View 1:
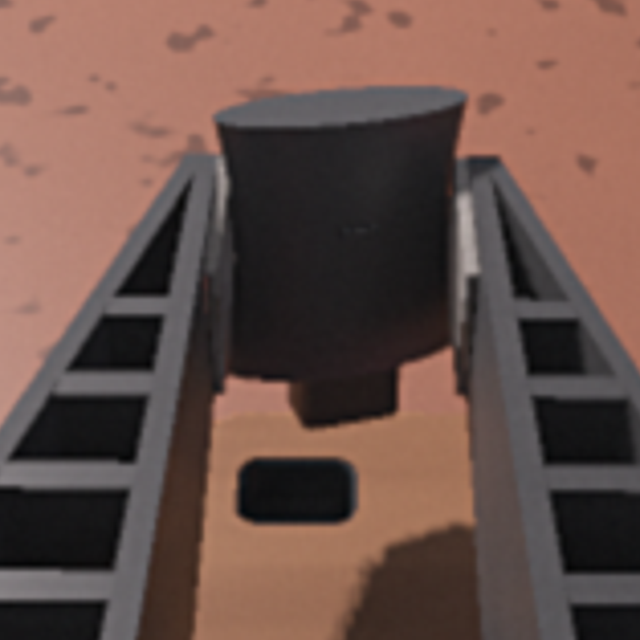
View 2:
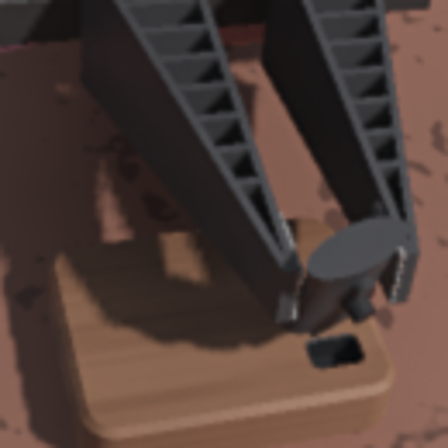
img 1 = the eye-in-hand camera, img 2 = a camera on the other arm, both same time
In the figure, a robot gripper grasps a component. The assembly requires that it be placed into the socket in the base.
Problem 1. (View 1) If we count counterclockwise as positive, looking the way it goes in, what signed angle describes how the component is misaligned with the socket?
18°
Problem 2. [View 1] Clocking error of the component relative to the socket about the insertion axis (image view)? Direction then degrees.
CCW 18 deg
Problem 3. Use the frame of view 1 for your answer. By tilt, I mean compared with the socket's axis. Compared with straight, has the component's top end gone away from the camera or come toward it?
Away
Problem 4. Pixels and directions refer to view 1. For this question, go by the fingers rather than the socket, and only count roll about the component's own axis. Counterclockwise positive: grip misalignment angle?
+18°
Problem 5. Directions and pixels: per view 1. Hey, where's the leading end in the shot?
(343, 408)
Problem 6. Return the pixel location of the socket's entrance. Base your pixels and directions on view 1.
(296, 490)
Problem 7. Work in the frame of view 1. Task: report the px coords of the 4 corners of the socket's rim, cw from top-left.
(243, 460), (352, 461), (352, 521), (238, 520)
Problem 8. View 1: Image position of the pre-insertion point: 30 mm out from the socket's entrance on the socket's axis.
(291, 265)
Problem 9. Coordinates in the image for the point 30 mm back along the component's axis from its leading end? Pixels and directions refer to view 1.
(343, 105)
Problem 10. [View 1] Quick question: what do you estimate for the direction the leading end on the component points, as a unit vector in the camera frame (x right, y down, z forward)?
[0.00, 0.93, 0.38]
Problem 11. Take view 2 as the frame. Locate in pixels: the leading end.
(322, 317)
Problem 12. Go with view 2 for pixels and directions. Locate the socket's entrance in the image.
(335, 351)
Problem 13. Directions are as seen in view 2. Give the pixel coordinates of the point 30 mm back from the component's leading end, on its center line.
(358, 247)
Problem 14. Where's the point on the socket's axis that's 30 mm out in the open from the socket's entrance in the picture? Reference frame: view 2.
(356, 251)
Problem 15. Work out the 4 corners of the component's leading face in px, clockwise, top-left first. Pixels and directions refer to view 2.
(296, 315), (333, 296), (348, 319), (311, 338)
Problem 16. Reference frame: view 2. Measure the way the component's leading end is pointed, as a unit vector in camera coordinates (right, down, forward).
[-0.19, 0.54, 0.82]
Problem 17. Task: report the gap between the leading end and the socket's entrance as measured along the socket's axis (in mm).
11.8 mm
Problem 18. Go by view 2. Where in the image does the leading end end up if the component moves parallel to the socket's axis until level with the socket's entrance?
(314, 355)
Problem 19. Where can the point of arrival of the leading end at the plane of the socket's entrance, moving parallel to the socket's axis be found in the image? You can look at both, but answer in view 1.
(342, 488)
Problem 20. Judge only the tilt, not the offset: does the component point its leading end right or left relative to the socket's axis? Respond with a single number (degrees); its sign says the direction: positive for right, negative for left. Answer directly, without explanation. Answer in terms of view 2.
-8
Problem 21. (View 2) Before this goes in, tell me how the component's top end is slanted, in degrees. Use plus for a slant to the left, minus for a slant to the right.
-8°
